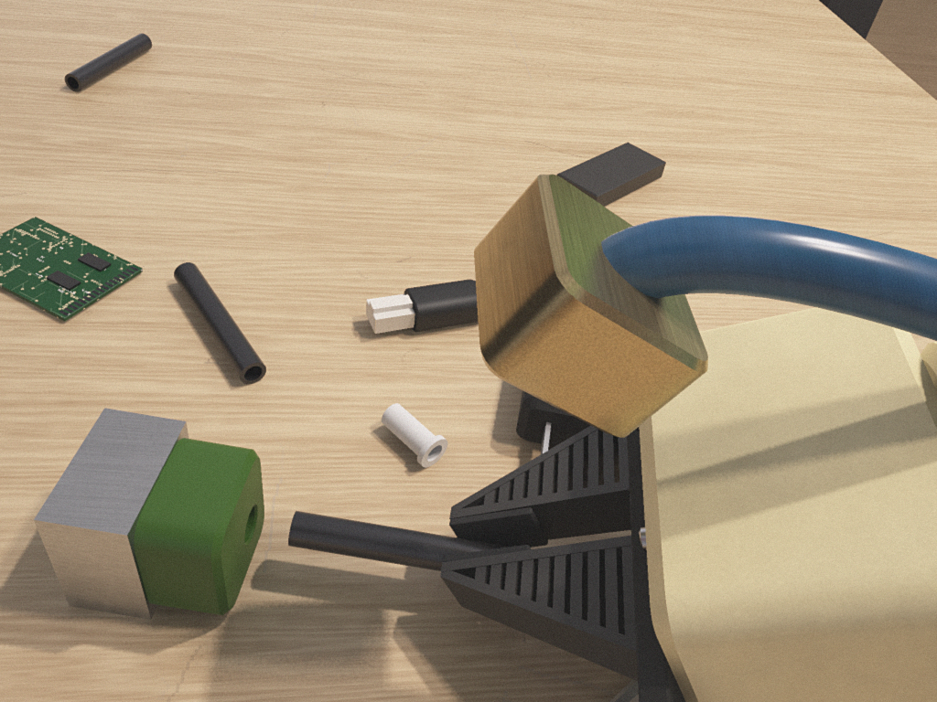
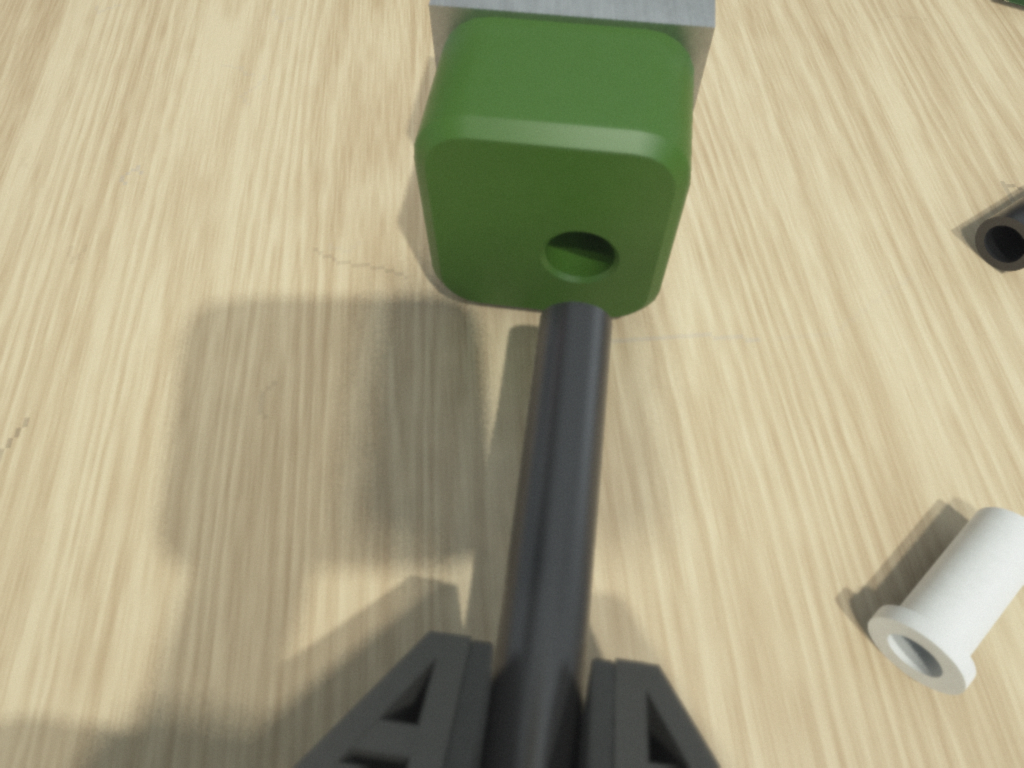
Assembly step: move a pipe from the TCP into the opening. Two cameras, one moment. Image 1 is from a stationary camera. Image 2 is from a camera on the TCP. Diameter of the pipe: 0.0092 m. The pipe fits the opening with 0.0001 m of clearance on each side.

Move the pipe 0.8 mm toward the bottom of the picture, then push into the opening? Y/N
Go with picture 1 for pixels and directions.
Yes. It's already straight, so go ahead.

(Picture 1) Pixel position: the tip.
[292, 528]

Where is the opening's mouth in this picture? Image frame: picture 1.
[251, 524]

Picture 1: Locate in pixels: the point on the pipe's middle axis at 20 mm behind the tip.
[368, 540]

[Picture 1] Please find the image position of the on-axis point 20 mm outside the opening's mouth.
[327, 537]

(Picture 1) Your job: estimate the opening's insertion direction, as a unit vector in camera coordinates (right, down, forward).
[-0.99, -0.16, 0.00]

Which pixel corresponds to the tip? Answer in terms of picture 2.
[575, 322]

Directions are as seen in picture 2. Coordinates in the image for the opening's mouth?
[579, 258]

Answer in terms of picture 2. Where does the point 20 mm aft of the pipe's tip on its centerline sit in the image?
[560, 471]

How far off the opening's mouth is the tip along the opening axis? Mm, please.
10.8 mm

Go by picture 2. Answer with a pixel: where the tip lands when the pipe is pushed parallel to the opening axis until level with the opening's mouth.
[584, 255]

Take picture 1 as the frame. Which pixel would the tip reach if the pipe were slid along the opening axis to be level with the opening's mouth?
[251, 521]

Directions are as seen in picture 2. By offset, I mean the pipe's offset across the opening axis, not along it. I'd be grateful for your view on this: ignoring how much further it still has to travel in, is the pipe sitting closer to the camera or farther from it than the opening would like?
closer

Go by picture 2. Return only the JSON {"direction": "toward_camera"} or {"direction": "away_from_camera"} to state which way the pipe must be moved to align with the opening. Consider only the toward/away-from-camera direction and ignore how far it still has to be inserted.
{"direction": "away_from_camera"}
